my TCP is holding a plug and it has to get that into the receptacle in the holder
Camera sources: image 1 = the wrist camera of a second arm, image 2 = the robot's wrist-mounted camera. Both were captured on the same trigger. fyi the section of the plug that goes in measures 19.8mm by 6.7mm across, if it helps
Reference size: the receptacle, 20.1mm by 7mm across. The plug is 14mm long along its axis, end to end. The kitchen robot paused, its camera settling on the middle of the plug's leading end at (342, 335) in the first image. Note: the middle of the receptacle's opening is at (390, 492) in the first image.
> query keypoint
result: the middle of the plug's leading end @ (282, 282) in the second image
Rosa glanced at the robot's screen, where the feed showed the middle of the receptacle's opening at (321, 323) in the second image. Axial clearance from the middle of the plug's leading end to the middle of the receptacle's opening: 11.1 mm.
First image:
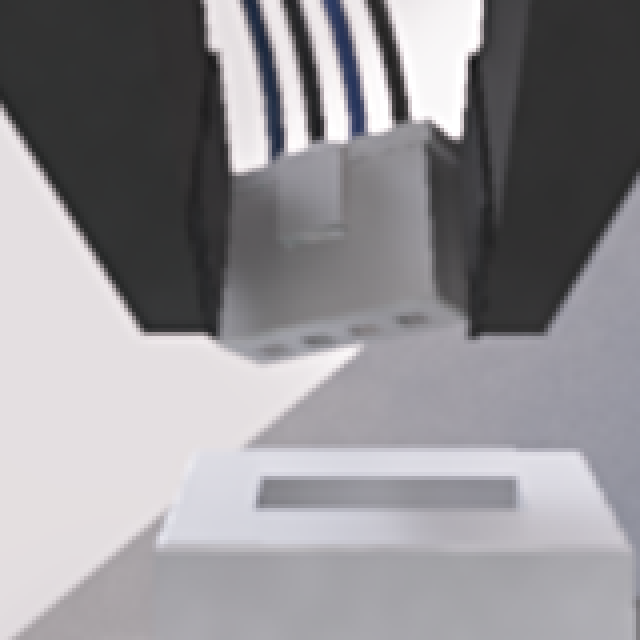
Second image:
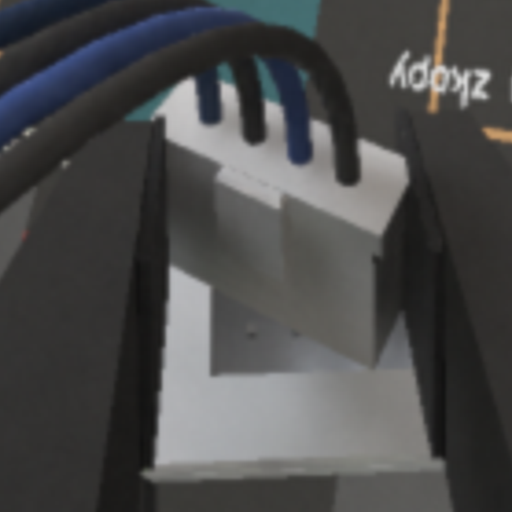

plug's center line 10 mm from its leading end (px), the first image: (340, 213)
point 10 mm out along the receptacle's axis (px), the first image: (389, 355)
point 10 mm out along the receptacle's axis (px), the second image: (326, 305)
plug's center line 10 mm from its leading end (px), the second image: (278, 188)
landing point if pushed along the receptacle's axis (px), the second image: (279, 302)
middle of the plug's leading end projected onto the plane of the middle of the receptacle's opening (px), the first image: (341, 484)
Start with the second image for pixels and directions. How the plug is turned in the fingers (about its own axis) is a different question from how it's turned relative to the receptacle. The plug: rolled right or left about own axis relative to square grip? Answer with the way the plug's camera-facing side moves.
left
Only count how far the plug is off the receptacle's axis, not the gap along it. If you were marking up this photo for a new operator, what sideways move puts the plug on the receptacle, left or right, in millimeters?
Right, 3.7 mm
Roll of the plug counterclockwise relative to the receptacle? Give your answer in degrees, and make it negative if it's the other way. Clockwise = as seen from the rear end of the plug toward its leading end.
-31
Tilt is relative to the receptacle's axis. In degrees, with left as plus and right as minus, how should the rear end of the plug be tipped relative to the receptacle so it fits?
-2°
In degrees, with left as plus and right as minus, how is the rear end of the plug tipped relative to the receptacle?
+2°
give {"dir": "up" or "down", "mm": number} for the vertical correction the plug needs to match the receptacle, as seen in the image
{"dir": "down", "mm": 1.5}
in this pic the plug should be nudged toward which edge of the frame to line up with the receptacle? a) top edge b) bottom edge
b
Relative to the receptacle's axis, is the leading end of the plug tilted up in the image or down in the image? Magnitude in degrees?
31° down
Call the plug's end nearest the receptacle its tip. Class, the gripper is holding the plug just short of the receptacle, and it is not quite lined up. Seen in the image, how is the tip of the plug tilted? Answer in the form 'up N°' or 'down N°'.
down 31°
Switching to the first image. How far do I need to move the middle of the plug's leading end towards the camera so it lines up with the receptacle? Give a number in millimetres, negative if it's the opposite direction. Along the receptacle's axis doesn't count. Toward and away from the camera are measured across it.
1.6
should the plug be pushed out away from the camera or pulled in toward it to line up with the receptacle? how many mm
pulled in toward the camera, 1.6 mm
